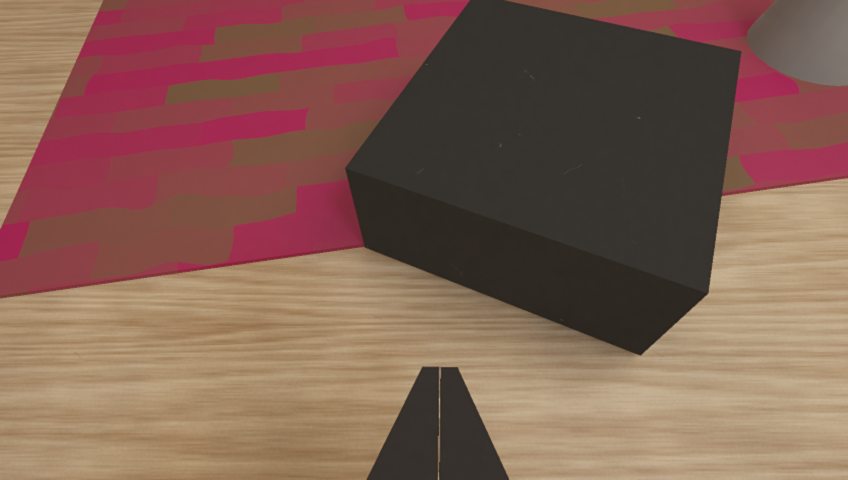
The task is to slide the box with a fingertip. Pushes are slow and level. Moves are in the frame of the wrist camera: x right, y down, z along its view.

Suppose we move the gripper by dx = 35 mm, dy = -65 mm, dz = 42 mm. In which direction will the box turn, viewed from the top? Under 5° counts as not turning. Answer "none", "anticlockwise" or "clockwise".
none

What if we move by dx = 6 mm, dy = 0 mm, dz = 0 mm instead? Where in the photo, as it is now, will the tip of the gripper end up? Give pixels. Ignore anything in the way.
(463, 389)

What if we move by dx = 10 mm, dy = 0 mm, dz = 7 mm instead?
(475, 381)

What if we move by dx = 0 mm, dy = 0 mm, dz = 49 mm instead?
(435, 346)

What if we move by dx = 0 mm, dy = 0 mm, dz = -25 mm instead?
(443, 428)

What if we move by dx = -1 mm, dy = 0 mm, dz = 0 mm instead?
(434, 389)
